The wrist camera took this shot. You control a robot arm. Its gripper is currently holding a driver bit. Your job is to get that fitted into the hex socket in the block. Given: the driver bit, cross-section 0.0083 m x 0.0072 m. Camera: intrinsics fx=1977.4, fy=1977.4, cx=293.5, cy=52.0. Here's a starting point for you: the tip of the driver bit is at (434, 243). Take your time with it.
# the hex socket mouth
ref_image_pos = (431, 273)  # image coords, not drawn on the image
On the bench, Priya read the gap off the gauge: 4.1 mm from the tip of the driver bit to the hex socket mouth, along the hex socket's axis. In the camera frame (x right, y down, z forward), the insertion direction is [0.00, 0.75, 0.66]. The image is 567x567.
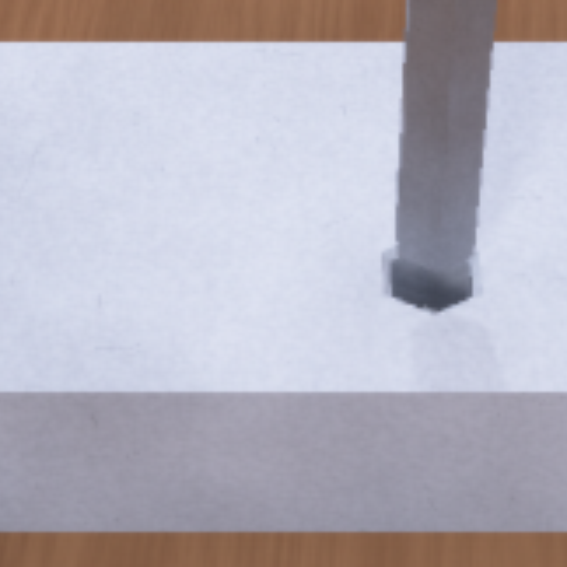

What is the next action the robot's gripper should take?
It's lined up and straight, so push it straight in.

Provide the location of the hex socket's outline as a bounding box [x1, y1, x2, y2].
[390, 240, 473, 306]

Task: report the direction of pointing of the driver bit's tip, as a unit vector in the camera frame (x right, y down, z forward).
[0.00, 0.75, 0.67]

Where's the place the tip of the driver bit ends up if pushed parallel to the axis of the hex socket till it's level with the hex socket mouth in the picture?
(432, 272)

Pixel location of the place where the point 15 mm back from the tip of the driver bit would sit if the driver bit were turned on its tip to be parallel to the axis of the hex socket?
(442, 128)

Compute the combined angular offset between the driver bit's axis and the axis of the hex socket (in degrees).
0.0
